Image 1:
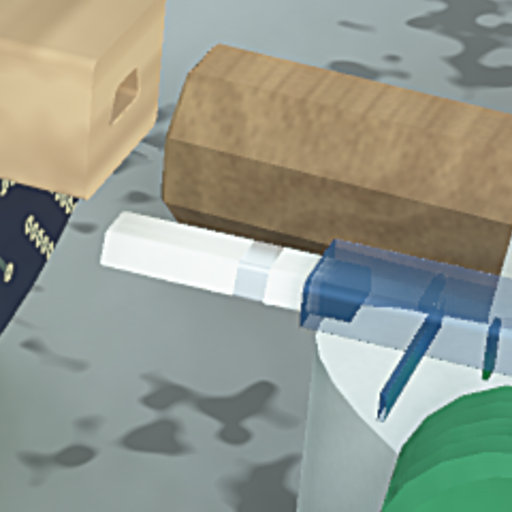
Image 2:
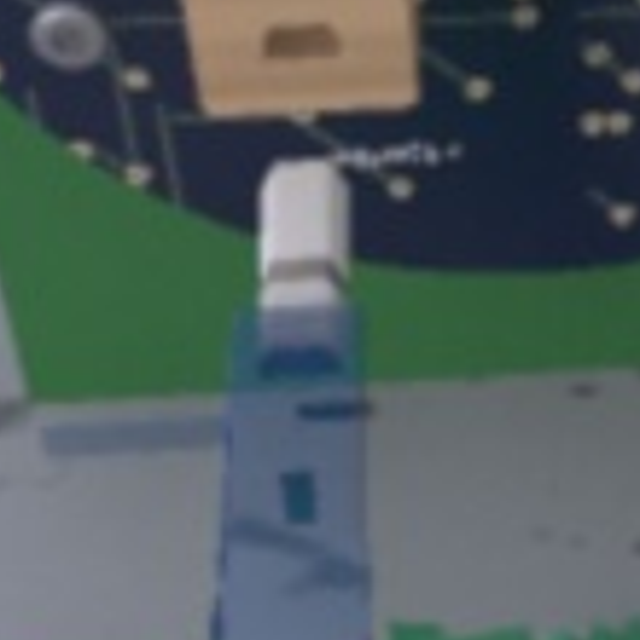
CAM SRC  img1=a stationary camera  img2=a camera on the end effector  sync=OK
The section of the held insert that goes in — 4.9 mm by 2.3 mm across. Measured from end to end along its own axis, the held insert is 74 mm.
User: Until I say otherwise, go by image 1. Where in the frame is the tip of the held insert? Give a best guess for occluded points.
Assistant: (113, 235)
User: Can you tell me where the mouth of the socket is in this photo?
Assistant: (126, 94)
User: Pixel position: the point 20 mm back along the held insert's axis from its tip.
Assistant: (402, 301)
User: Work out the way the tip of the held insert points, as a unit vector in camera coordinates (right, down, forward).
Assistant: [-0.93, -0.21, 0.29]
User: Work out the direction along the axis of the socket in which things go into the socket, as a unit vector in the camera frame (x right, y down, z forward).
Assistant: [-0.92, -0.23, 0.30]
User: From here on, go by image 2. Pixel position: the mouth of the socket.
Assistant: (301, 43)
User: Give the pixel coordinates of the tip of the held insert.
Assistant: (304, 176)
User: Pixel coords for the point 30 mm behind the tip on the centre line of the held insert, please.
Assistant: (295, 523)
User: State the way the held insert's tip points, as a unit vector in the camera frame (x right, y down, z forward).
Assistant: [-0.13, -0.64, 0.76]
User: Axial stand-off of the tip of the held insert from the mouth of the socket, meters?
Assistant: 0.0002 m
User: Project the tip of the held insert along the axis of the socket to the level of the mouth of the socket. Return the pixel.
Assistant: (304, 174)
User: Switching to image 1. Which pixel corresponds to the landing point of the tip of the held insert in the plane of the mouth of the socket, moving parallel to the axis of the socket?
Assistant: (111, 234)
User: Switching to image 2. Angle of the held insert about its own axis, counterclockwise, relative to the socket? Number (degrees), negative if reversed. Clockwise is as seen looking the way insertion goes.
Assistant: -1.7
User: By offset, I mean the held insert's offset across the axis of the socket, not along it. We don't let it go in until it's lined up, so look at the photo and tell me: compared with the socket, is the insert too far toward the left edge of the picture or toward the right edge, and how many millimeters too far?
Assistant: Toward the right edge, 0.7 mm
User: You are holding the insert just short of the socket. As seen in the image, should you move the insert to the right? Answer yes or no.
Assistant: No
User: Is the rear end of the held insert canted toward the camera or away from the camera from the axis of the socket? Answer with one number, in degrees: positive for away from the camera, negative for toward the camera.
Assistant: -0.8
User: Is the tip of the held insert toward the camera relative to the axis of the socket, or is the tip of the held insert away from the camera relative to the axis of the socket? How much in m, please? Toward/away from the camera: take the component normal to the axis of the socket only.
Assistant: Away, 0.0101 m
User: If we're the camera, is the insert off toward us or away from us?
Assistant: away from us
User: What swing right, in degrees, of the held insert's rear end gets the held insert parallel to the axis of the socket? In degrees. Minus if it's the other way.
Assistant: -1.4
